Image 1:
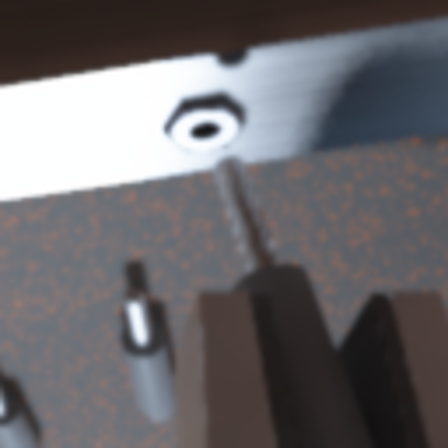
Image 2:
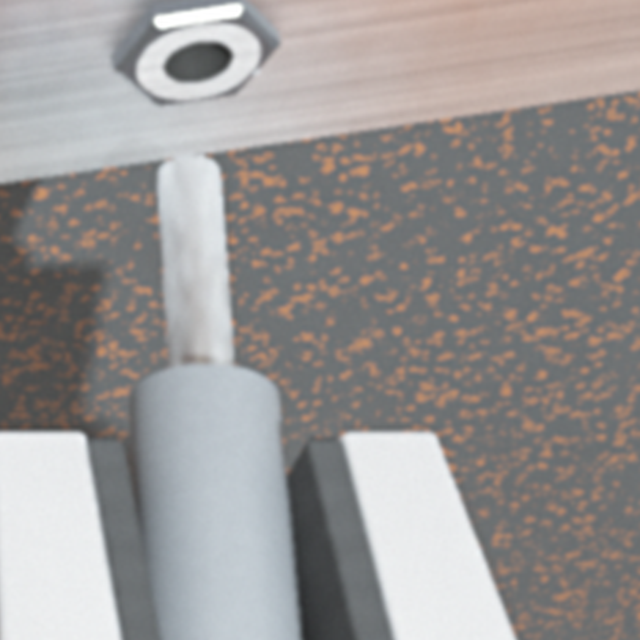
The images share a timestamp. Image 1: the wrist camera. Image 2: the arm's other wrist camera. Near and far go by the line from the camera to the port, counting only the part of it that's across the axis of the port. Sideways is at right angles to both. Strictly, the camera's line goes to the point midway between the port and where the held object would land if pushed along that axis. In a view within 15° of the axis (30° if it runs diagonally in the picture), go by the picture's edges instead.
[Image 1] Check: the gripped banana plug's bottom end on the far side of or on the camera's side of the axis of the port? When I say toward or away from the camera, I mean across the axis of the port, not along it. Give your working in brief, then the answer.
Image 1: tip at [226, 161], port at [204, 130]
Image 2: tip at [188, 166], port at [198, 61]
Let g be the gap along the axis, d the offset away from image 1's camera, and s the offset to the right in image 1
s ≈ 2.0 mm
In image 1 it looks 4.3 mm out along the axis: 0.81 g + 0.59 d = 4.3
In image 2 it looks 6.6 mm out along the axis: 0.8 g - 0.6 d - 0.06 s = 6.6
Solving: g = 6.8 mm, d = -2.1 mm
So: Camera's side
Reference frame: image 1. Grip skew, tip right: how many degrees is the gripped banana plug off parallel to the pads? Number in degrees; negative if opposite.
-7
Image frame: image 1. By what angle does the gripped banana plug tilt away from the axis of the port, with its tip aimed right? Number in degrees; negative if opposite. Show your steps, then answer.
Tip at [226, 161]
30 mm back along its center line: [301, 376]
If it were straight, that would be at [266, 381]
The difference has a component of 35.7 px right
At about 9.3 px/mm, that's 35.7 / 9.3 = 3.8 mm
Its back end leans asin(3.8 / 30) = 7° that way, so its tip points left
So: -7
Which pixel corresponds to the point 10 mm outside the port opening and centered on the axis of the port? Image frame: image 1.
[215, 194]
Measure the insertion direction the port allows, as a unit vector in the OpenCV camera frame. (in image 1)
[0.00, -0.81, 0.58]
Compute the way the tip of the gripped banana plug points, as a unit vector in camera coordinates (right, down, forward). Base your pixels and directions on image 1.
[-0.13, -0.79, 0.60]
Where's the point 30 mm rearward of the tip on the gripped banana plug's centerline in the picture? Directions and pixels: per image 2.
[214, 577]
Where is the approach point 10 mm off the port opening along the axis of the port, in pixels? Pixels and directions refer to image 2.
[227, 181]
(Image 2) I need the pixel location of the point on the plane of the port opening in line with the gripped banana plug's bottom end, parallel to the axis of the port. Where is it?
[169, 86]
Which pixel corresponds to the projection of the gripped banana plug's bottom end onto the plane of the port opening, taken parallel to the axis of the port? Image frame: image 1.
[218, 118]
